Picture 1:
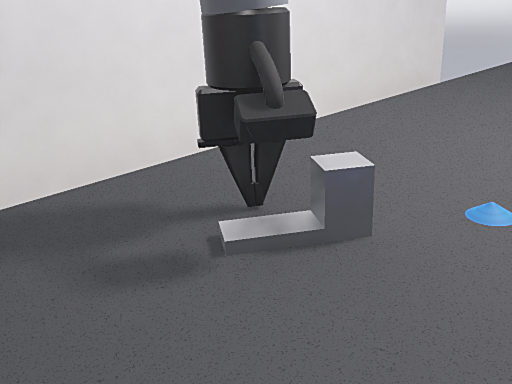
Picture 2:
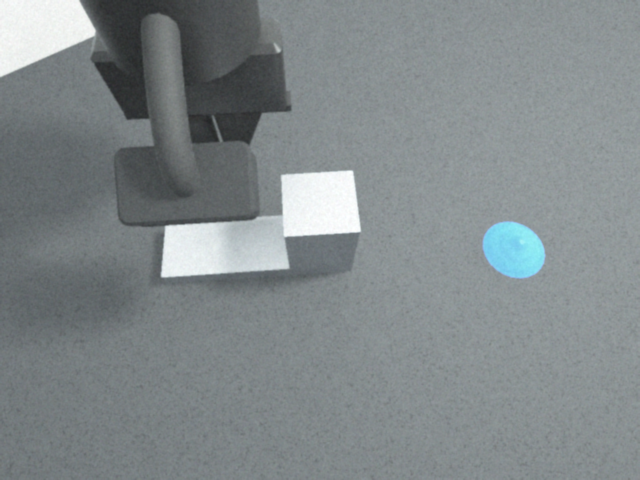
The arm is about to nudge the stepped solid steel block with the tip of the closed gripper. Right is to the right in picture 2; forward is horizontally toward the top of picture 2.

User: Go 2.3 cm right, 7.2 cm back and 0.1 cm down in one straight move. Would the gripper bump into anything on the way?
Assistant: Yes
